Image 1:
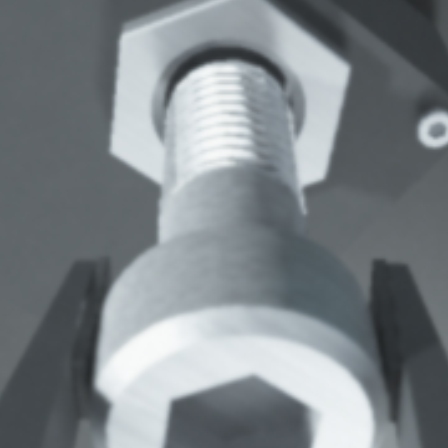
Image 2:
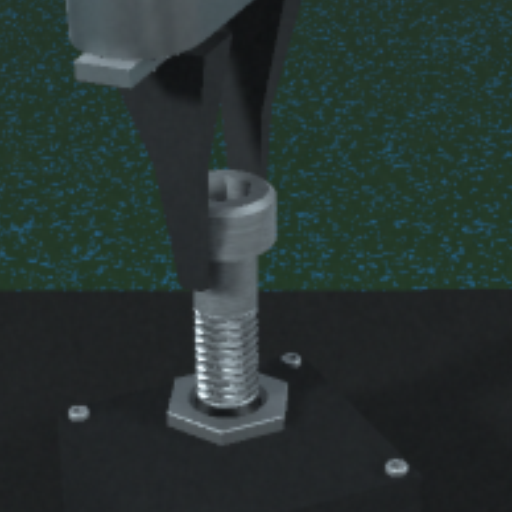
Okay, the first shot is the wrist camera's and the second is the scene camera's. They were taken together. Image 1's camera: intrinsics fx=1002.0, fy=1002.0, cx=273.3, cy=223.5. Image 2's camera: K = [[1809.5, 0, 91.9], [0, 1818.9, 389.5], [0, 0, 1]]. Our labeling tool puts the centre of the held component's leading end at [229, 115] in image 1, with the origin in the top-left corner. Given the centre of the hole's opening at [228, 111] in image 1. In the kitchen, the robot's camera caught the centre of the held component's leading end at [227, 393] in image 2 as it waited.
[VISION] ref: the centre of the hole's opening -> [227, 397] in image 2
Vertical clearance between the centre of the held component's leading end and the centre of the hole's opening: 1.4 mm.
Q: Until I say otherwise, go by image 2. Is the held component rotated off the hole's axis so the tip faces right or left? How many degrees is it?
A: 0°

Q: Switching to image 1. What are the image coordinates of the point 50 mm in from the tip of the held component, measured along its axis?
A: [236, 313]

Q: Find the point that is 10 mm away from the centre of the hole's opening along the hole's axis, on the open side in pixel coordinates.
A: [229, 141]

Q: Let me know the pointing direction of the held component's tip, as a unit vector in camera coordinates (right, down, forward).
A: [-0.05, -0.56, 0.83]

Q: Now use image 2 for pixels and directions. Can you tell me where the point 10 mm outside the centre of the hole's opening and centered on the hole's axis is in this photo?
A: [227, 369]

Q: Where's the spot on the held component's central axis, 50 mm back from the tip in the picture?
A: [224, 250]

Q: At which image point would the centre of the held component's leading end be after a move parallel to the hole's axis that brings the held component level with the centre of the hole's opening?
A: [227, 396]

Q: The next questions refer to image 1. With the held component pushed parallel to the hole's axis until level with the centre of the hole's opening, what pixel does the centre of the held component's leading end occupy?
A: [229, 111]
